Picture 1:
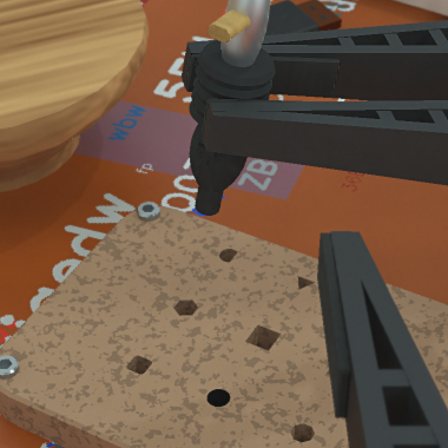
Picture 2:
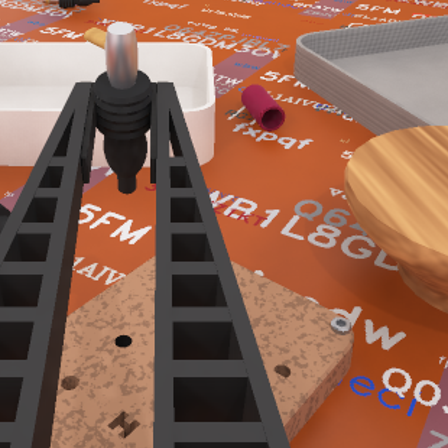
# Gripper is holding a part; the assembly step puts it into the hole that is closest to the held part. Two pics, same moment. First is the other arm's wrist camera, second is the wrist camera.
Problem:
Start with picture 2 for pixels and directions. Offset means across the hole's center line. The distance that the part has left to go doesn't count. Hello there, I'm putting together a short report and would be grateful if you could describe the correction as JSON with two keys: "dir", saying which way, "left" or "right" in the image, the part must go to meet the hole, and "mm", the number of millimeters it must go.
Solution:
{"dir": "left", "mm": 3}

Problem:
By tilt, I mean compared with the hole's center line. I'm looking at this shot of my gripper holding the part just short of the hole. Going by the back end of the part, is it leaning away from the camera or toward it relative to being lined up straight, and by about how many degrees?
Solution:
Toward the camera, 11.9°
